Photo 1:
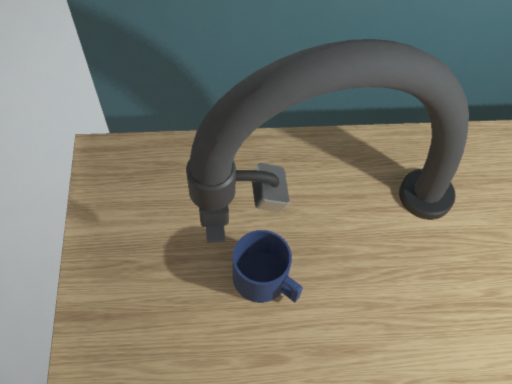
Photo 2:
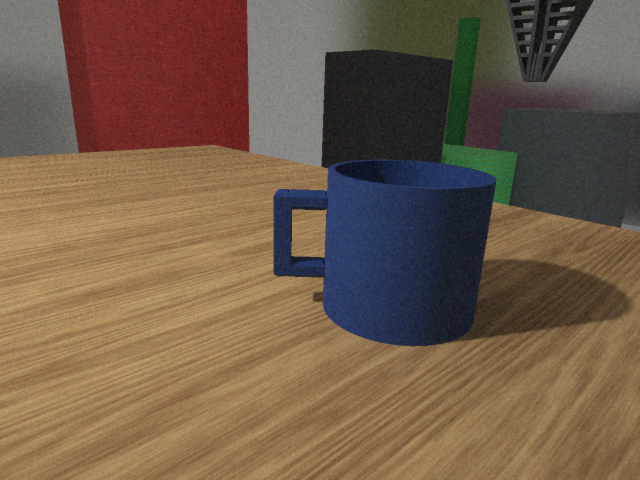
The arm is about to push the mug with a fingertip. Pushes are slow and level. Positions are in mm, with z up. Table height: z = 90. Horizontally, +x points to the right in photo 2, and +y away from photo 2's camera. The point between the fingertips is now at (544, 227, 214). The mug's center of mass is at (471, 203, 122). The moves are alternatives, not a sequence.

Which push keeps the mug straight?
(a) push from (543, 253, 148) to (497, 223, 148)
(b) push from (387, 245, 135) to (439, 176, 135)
(a)

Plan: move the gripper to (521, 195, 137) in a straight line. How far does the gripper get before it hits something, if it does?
About 64 mm

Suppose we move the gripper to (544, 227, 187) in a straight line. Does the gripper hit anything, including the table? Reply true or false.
false

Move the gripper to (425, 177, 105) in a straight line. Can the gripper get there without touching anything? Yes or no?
No
